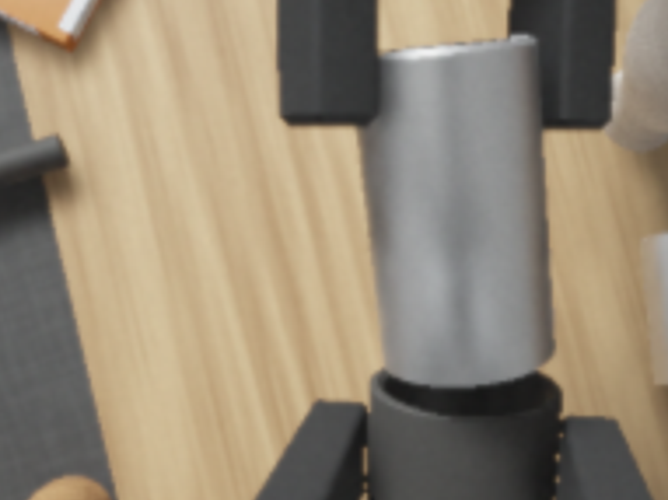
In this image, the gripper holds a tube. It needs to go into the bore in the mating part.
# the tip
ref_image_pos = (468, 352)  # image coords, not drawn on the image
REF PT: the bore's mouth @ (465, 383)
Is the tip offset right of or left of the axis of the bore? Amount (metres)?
0.000 m

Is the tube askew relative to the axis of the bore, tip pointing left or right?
right

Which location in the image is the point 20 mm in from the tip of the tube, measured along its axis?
(458, 235)

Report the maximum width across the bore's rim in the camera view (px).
167

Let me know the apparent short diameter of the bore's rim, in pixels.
55

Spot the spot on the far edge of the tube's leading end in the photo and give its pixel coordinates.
(469, 323)

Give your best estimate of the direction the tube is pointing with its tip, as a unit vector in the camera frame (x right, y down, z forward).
[0.10, 0.95, 0.28]

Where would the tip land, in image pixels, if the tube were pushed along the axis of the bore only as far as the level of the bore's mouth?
(466, 397)

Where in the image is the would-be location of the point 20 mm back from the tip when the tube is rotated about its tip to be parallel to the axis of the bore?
(475, 233)
